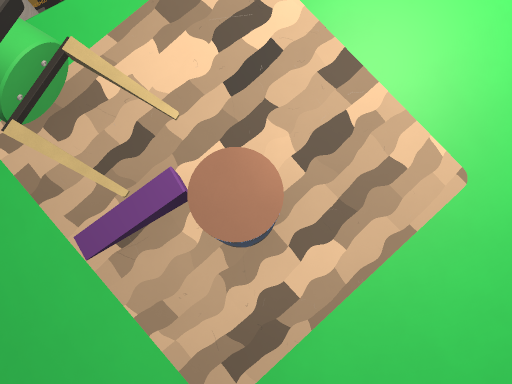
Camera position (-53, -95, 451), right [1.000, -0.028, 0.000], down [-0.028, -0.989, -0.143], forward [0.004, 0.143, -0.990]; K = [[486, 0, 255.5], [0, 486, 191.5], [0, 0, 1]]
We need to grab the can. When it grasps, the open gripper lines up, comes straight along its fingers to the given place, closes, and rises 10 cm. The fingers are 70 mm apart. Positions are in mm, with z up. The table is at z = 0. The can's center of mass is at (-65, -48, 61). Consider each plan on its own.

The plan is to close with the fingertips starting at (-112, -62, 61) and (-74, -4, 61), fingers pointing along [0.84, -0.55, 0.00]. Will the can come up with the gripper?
No

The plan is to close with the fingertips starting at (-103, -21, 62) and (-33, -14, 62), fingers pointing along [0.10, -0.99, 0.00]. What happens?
A finger catches its edge, and pushes it aside.

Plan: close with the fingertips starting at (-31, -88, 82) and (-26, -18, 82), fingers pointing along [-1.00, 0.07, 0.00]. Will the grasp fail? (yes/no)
yes

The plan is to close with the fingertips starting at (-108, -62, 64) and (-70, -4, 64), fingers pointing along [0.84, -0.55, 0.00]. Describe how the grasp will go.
It slips out as the fingers close.

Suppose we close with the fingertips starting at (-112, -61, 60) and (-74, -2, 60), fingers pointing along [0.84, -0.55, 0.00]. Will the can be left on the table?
Yes.

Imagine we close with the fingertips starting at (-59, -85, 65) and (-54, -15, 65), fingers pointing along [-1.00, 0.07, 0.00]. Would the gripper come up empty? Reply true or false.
false

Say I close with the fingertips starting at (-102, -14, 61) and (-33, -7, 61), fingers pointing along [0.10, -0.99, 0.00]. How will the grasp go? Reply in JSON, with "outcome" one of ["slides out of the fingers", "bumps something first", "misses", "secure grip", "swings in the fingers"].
{"outcome": "misses"}
